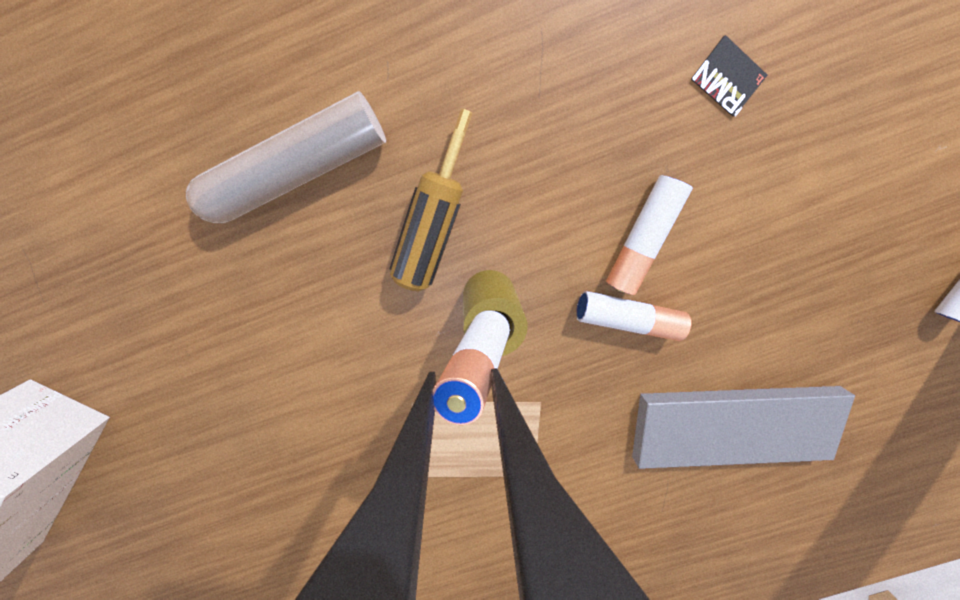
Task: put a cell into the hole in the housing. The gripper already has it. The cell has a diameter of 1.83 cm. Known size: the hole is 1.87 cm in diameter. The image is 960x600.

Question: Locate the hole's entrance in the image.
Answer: (495, 328)
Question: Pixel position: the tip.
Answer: (490, 328)
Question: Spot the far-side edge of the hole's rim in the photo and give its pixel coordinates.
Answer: (498, 344)
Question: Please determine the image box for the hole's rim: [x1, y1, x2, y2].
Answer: [476, 310, 514, 345]
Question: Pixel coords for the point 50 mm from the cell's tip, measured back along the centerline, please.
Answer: (467, 380)
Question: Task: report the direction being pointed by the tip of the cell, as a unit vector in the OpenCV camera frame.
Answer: [0.20, -0.32, 0.93]
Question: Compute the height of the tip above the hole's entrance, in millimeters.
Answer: 6.0 mm
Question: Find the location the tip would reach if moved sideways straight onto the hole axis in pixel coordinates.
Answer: (496, 333)
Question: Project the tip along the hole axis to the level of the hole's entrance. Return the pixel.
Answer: (489, 323)
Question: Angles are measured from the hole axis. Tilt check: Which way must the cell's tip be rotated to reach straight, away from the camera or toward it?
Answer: The tip must be rotated 3° toward the camera.
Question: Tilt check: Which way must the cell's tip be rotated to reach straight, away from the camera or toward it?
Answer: The tip must be rotated 3° toward the camera.
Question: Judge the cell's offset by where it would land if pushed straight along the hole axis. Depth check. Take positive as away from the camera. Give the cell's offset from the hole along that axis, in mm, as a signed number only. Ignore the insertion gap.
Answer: -3.0
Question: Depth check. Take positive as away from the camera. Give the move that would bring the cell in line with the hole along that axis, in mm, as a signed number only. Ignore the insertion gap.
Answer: +3.0
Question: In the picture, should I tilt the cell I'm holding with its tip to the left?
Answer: Yes
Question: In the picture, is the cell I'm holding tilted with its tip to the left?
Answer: No
